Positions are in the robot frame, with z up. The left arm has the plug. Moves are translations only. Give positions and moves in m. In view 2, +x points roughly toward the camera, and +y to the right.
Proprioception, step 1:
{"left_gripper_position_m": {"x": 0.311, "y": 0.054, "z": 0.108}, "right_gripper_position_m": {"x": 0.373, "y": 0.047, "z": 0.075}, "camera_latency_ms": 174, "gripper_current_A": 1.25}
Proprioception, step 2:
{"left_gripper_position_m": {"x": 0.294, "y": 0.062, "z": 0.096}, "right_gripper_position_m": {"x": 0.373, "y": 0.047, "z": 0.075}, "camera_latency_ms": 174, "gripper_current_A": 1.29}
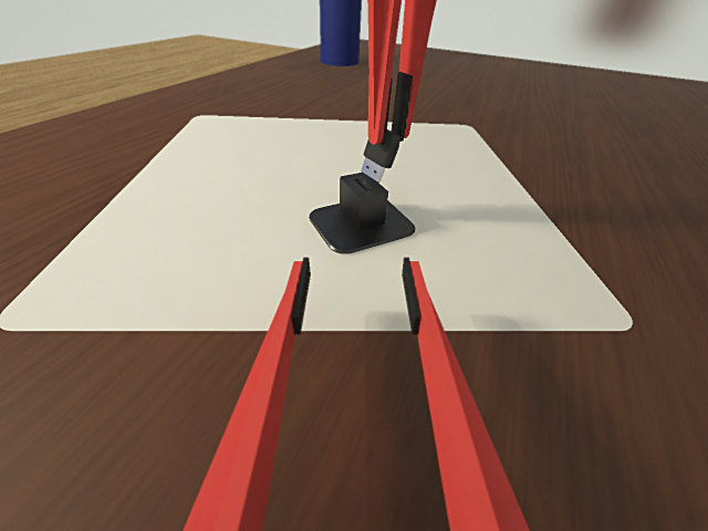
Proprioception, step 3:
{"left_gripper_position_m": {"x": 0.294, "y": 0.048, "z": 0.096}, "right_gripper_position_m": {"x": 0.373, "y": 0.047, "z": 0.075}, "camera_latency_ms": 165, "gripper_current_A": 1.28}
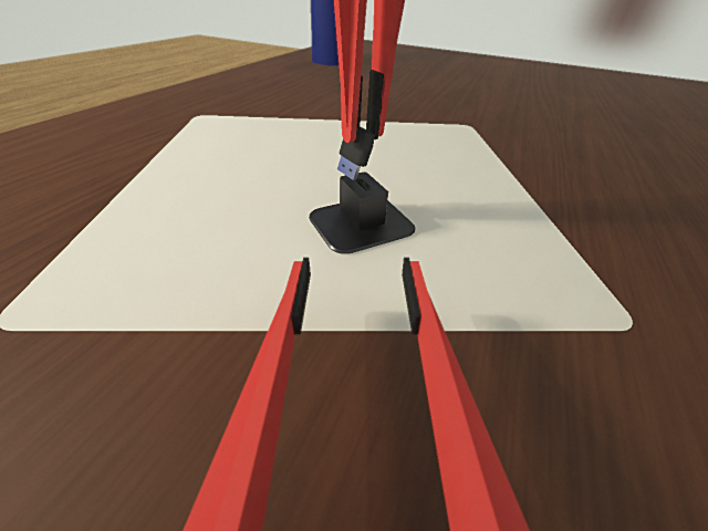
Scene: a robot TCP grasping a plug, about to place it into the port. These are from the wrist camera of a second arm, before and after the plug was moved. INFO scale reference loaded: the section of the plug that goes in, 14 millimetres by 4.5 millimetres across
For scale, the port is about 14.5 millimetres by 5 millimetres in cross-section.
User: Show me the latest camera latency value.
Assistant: 165 ms
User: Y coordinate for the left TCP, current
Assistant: 0.048
